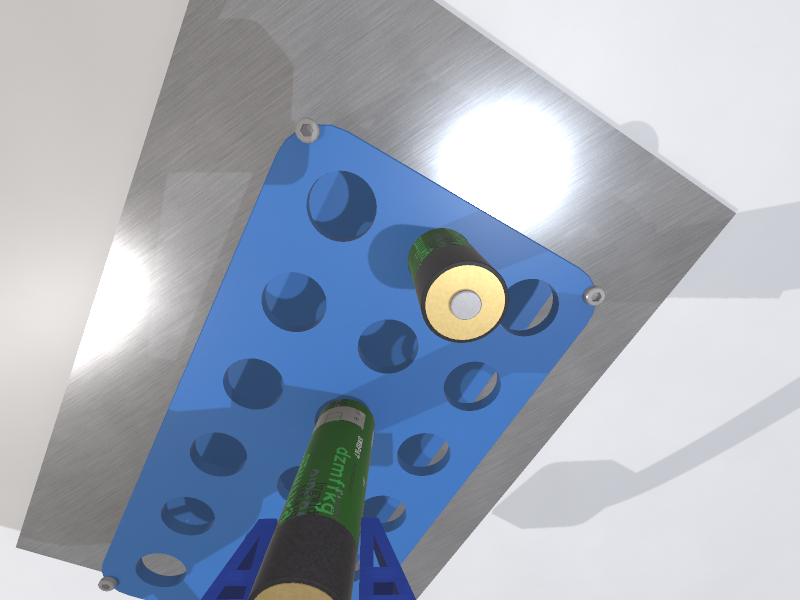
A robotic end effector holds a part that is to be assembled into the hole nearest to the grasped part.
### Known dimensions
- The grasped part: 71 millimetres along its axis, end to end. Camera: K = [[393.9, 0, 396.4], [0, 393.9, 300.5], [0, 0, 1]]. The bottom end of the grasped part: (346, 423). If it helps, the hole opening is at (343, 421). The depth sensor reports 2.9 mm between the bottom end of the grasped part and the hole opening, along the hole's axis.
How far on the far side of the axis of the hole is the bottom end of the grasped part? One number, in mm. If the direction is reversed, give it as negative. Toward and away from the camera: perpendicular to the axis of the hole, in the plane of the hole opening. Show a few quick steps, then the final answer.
Tip at (346, 423), hole at (343, 421)
Gap along the axis ≈ 2.9 mm
Pushed straight in, it lands at (347, 418)
Its miss has a component of 3.2 px towards the camera
Scale that way ≈ 2.18 px/mm
Offset = 3.2 / 2.18 = 1.5 mm
So: -1.5
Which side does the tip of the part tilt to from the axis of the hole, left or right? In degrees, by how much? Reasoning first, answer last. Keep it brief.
Tip at (346, 423)
50 mm back along its center line: (317, 536)
If it were straight, that would be at (332, 551)
The difference has a component of 17.0 px left
At about 4.0 px/mm, that's 17.0 / 4.0 = 4.2 mm
Its tail end leans asin(4.2 / 50) = 5° that way, so its tip points right
So: Right, 5°
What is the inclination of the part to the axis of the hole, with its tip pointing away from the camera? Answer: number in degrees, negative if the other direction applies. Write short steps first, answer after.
Tip at (346, 423)
50 mm back along its center line: (317, 536)
If it were straight, that would be at (332, 551)
The difference has a component of 12.6 px towards the camera
At about 2.85 px/mm, that's 12.6 / 2.85 = 4.4 mm
Its tail end leans asin(4.4 / 50) = 5° that way, so its tip points away from the camera
So: 5
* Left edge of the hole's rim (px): (314, 419)
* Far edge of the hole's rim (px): (340, 444)
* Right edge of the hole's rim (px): (371, 424)
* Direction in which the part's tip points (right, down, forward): [0.02, -0.26, 0.96]
